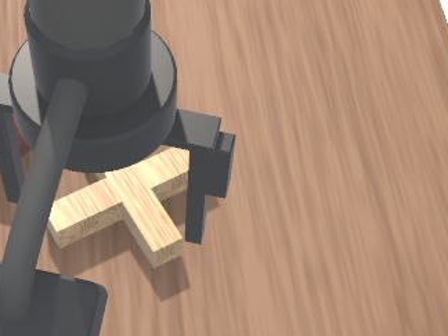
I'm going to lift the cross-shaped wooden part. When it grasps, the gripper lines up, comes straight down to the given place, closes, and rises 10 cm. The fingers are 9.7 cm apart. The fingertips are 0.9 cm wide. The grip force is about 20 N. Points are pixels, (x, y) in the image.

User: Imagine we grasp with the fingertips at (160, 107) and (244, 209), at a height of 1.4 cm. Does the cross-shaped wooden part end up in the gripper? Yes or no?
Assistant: Yes
